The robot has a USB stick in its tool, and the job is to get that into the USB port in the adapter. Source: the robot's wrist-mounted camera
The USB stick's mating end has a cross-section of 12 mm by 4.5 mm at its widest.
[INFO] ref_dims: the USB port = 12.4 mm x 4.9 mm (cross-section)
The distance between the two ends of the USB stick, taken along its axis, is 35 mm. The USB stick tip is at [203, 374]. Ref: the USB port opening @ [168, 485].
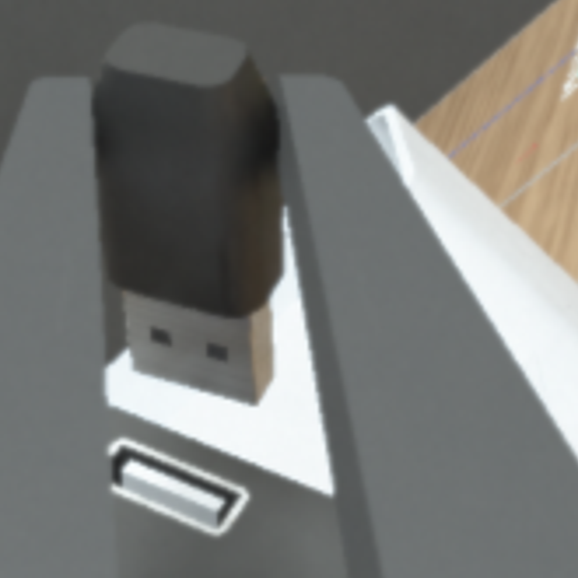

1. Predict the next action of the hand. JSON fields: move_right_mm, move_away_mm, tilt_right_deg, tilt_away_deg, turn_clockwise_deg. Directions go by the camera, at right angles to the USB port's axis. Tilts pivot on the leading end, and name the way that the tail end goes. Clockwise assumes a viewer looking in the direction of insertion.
{"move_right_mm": -2.9, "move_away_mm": -3.7, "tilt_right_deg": 4, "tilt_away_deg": 1, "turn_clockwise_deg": 4}
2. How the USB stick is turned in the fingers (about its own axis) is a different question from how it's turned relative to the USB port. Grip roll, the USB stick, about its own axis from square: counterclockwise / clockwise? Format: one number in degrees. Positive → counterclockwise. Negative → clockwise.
-28
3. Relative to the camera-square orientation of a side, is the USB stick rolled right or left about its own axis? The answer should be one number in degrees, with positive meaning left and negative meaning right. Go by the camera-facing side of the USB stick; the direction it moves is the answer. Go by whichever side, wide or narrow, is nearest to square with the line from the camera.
27
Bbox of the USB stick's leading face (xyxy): [130, 340, 277, 410]
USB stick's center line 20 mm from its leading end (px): [188, 200]
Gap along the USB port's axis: 10.4 mm
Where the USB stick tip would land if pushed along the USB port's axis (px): [201, 456]
